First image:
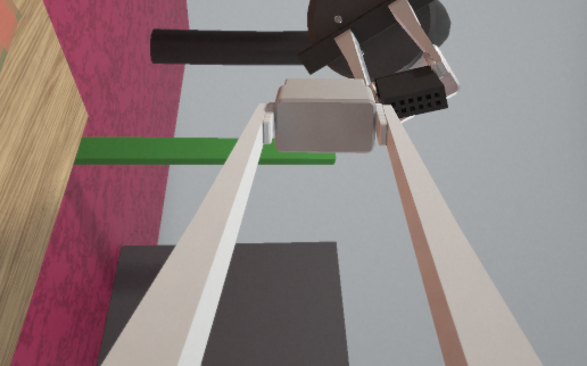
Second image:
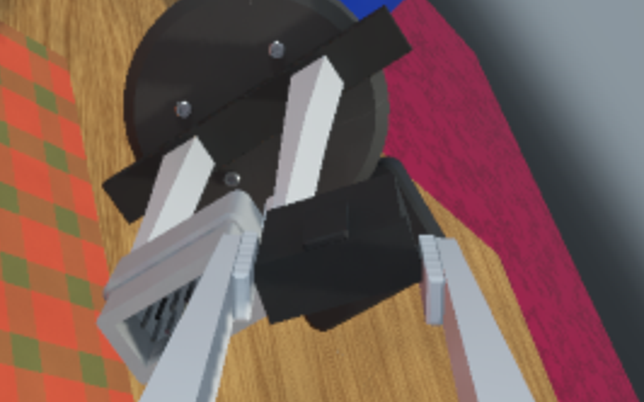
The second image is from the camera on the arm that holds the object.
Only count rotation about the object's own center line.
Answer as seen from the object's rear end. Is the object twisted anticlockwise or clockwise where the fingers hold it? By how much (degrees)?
anticlockwise, 19 deg
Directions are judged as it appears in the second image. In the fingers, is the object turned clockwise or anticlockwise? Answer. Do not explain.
anticlockwise
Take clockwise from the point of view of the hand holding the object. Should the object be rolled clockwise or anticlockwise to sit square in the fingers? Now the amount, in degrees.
clockwise, 19 deg
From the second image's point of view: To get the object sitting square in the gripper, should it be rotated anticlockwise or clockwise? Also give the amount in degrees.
clockwise, 19 deg
